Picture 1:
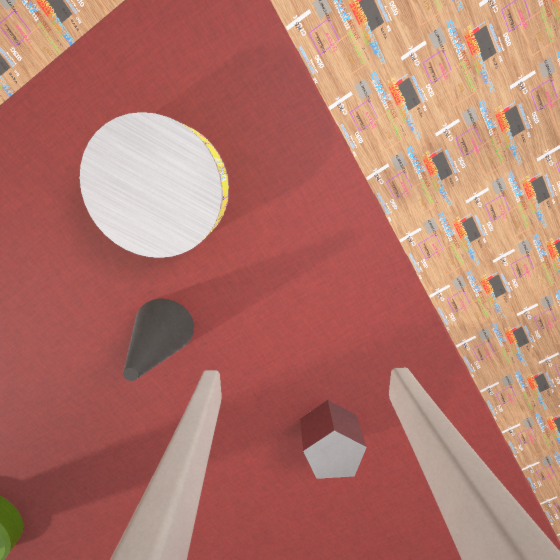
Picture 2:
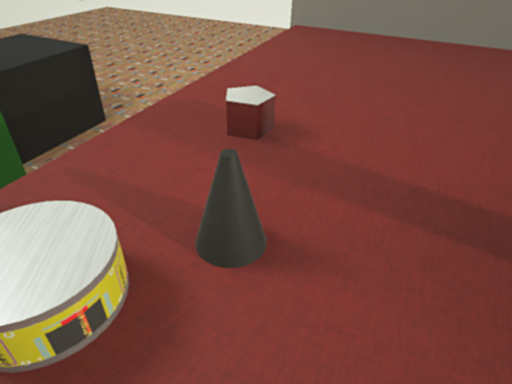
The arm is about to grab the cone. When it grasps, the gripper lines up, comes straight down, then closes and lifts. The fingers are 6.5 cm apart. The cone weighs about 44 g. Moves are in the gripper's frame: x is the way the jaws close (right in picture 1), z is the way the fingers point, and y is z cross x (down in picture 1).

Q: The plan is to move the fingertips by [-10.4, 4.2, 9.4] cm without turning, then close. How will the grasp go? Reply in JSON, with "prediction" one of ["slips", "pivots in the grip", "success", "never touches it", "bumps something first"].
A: {"prediction": "success"}

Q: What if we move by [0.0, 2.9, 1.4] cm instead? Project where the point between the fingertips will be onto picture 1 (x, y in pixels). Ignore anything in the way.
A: [302, 420]

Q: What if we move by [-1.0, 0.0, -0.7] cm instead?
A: [278, 395]

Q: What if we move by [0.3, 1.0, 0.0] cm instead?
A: [311, 405]

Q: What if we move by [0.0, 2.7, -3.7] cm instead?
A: [314, 532]
